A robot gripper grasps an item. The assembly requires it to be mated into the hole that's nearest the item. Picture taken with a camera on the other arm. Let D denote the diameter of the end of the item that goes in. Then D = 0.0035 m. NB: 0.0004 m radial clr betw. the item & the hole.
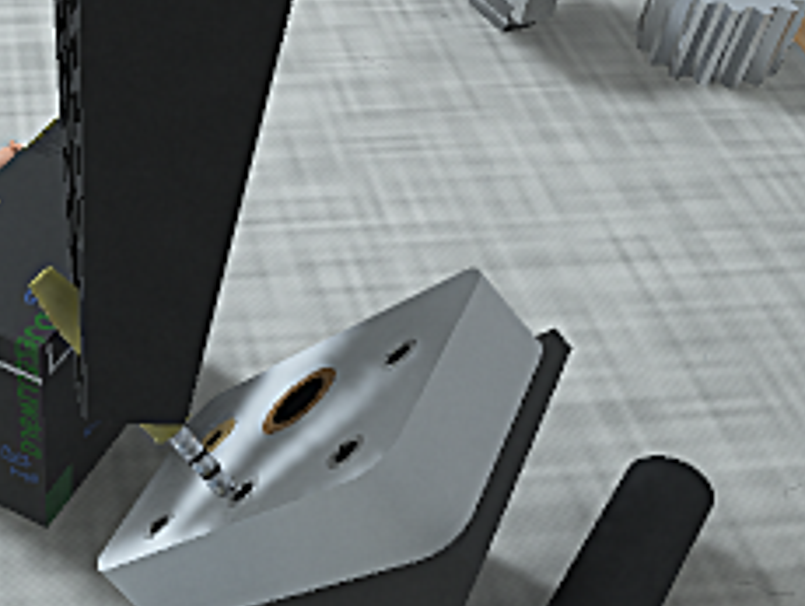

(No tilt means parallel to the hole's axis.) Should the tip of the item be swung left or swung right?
It should be swung right.
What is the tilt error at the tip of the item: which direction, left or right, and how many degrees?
Left, 2.4°
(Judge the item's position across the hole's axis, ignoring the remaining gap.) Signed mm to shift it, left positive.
-1.7 mm
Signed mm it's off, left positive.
1.7 mm
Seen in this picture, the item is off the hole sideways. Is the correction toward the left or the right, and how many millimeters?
Toward the right, 1.7 mm
